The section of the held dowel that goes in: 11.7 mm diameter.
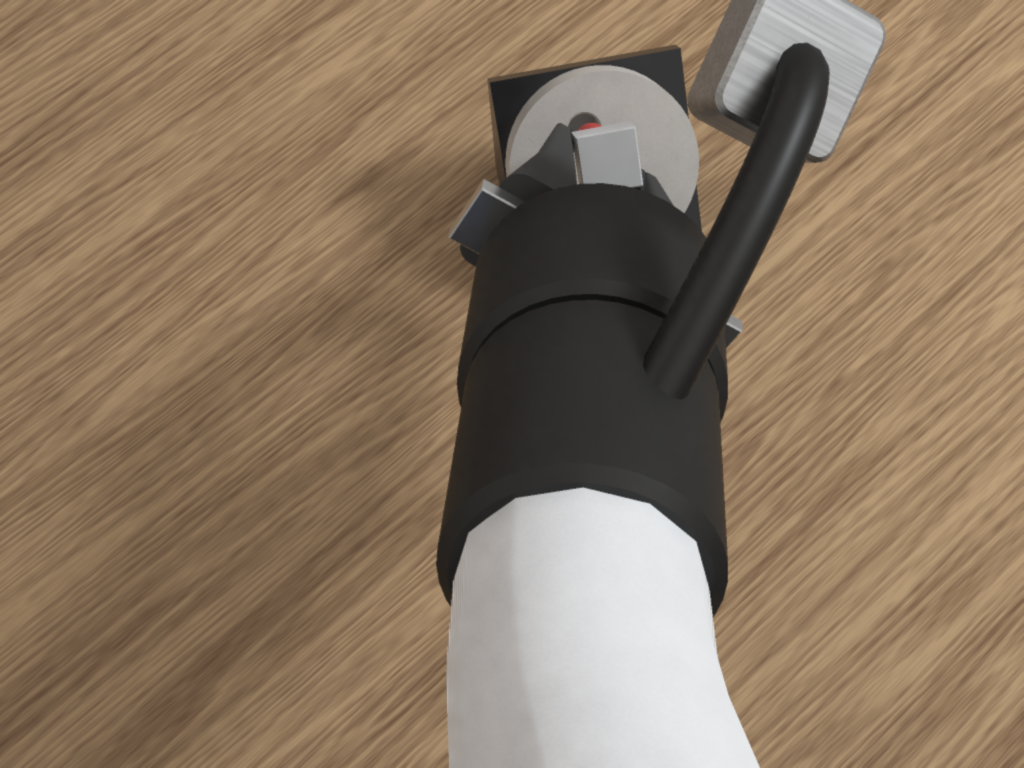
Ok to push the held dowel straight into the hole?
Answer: Yes. It's lined up and straight, so slide it straight in.
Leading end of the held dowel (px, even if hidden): (590, 138)
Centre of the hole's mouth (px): (583, 130)
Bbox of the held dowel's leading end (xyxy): [576, 124, 604, 152]
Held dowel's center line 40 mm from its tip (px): (609, 161)
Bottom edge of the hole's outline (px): (583, 146)
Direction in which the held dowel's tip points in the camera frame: [-0.10, -0.35, 0.93]
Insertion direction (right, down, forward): [-0.10, -0.35, 0.93]
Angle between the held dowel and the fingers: 20°
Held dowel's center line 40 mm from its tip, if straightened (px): (609, 161)
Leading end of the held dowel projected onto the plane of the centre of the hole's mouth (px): (583, 129)
